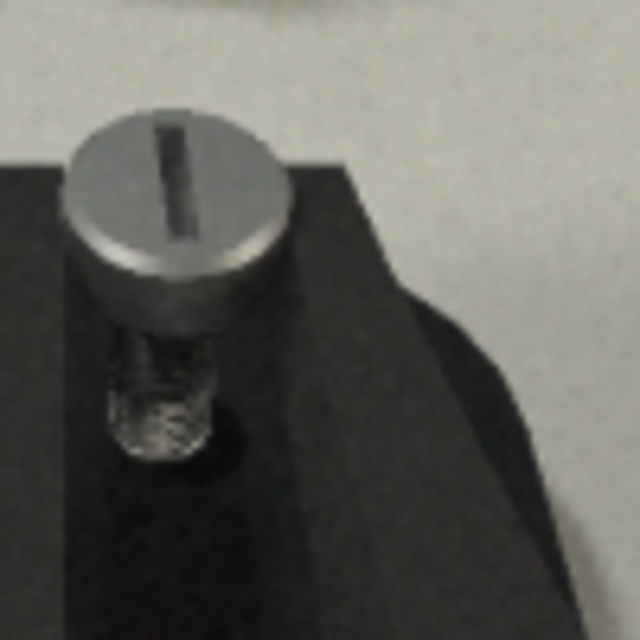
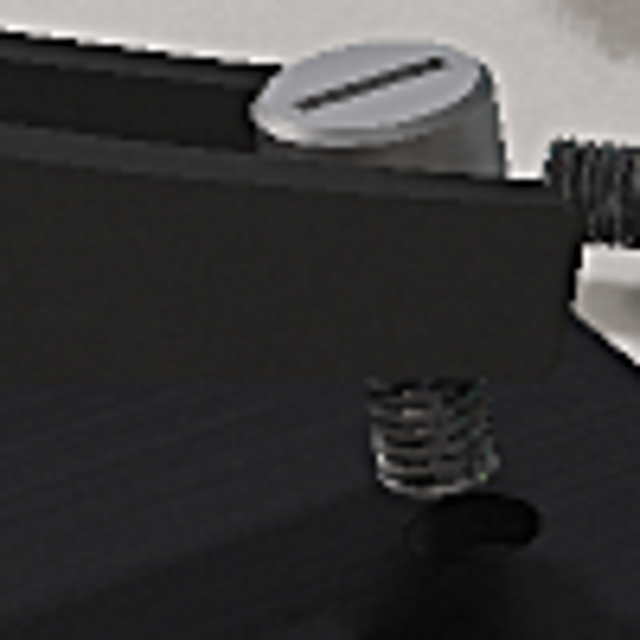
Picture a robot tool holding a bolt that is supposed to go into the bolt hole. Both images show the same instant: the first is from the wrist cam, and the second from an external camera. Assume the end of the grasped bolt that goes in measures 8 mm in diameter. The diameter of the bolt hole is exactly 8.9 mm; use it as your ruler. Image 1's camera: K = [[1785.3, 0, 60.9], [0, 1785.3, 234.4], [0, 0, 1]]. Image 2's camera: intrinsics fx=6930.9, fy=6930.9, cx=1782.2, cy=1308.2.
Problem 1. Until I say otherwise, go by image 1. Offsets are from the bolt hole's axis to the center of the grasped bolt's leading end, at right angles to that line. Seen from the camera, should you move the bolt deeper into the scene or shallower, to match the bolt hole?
Deeper
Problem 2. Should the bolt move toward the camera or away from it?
away
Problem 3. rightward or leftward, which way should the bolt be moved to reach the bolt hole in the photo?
rightward
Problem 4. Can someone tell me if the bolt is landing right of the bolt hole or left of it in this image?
It's landing left of it.
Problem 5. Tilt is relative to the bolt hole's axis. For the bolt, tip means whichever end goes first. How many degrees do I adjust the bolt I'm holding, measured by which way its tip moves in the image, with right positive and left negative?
-4.4°
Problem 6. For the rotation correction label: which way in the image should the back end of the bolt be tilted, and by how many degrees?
Right, 4.4°
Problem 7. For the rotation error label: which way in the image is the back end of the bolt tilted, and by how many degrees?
Left, 4.4°
